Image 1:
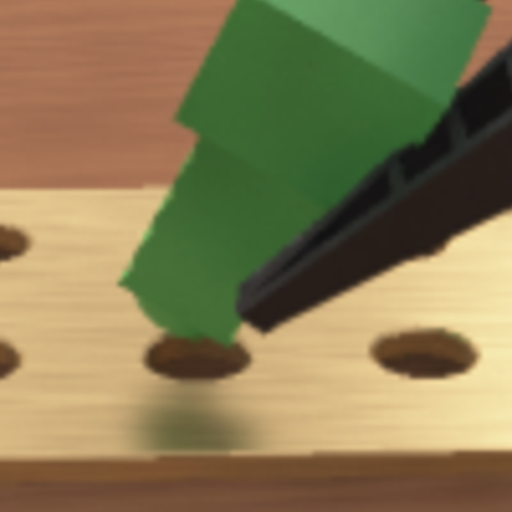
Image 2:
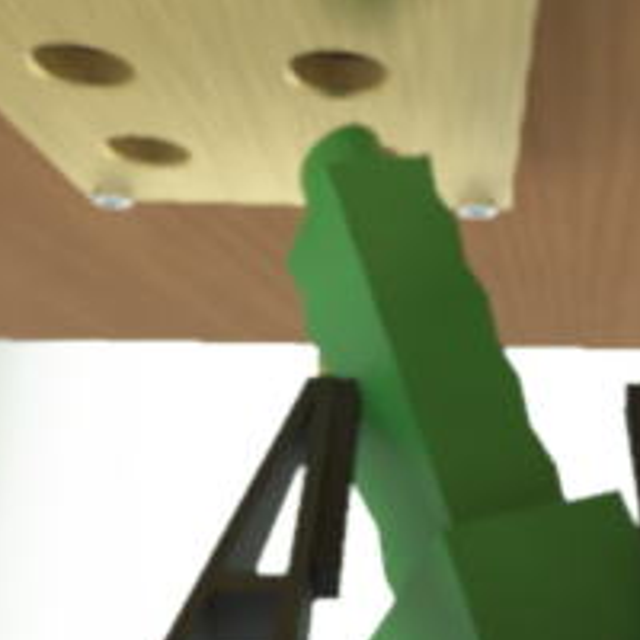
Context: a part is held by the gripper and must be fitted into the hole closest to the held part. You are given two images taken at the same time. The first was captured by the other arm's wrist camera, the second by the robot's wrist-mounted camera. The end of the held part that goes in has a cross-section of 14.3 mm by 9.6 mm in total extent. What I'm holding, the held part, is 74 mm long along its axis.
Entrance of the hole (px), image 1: (197, 354)
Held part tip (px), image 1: (175, 307)
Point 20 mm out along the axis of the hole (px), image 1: (199, 248)
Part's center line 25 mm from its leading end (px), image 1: (230, 220)
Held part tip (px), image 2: (338, 160)
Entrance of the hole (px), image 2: (338, 75)
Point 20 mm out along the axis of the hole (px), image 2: (327, 245)
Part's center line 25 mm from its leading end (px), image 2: (405, 348)
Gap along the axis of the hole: 0.0093 m
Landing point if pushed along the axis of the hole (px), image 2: (343, 85)
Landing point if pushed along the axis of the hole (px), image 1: (175, 356)
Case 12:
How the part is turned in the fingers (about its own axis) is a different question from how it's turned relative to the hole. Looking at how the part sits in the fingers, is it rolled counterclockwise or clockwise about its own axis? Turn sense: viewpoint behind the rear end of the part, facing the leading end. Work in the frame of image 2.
Clockwise
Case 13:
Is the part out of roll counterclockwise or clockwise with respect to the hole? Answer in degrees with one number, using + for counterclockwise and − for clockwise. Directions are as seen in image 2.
-22
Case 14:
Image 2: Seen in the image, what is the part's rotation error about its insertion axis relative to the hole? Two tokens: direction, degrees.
clockwise 22
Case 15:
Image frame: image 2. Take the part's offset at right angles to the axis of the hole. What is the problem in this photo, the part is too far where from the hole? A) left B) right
B
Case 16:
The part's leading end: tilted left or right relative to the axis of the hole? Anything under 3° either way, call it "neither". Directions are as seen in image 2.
Left
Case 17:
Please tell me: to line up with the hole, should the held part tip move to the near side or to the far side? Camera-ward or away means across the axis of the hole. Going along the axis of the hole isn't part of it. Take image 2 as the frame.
Near side
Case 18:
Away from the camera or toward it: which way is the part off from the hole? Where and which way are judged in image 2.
away
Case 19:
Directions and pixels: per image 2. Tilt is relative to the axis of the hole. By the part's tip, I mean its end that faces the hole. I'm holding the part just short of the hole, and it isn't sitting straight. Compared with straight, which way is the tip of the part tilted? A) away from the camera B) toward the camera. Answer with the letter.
A
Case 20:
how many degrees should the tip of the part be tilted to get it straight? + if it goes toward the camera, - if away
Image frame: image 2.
+20°
